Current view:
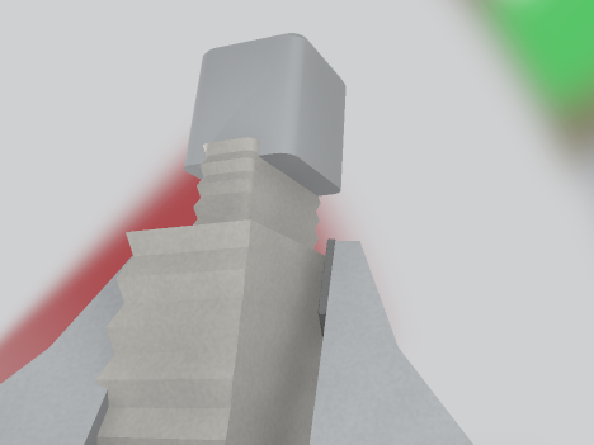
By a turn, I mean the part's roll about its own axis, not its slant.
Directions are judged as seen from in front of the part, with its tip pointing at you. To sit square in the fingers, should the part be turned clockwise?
No
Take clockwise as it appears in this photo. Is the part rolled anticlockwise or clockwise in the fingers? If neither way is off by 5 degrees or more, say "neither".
Anticlockwise
